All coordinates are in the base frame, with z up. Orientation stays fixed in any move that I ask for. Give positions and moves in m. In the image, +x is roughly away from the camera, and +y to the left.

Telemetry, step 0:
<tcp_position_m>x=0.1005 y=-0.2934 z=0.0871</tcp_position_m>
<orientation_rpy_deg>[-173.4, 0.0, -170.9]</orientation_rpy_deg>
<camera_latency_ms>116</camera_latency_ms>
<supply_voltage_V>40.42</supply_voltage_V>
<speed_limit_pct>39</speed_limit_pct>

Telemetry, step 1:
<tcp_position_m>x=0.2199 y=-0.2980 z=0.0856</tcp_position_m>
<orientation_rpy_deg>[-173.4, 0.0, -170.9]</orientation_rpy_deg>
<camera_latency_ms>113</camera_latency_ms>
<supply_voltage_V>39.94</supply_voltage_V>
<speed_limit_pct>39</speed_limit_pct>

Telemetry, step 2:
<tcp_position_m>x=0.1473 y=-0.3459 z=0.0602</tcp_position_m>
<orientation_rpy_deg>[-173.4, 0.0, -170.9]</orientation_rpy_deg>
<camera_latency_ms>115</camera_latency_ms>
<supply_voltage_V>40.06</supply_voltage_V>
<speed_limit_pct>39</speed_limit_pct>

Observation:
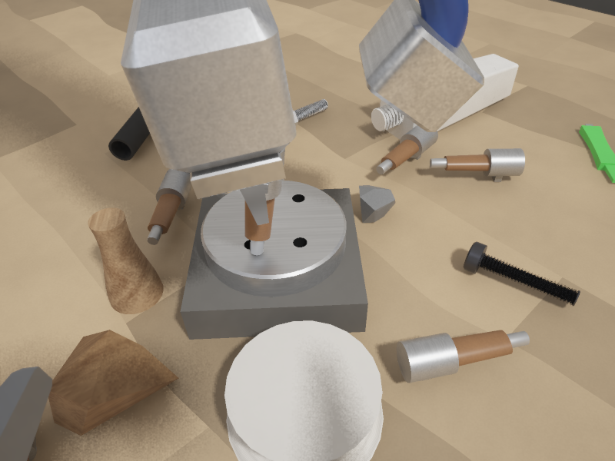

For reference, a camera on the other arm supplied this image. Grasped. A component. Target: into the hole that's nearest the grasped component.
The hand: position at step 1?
x=0.2199 y=-0.2980 z=0.0856
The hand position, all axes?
x=0.1473 y=-0.3459 z=0.0602
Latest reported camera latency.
115 ms
